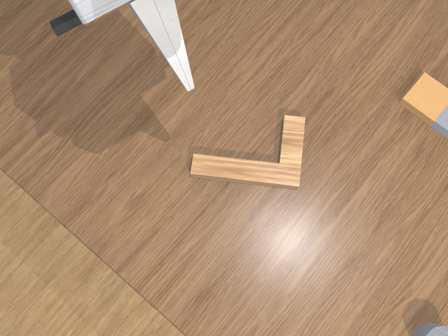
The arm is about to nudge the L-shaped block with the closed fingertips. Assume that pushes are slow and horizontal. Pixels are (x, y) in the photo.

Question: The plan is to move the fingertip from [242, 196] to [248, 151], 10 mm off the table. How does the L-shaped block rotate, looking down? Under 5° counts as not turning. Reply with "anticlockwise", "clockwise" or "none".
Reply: clockwise
